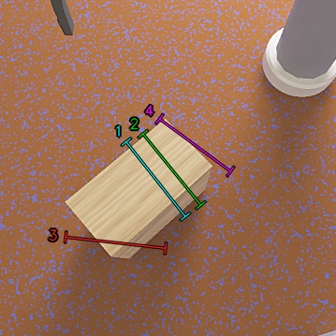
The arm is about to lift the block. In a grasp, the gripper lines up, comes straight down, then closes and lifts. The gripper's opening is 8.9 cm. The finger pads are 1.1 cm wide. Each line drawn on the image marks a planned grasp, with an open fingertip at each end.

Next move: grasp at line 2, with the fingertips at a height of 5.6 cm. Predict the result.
It's held firmly, and lifts cleanly.
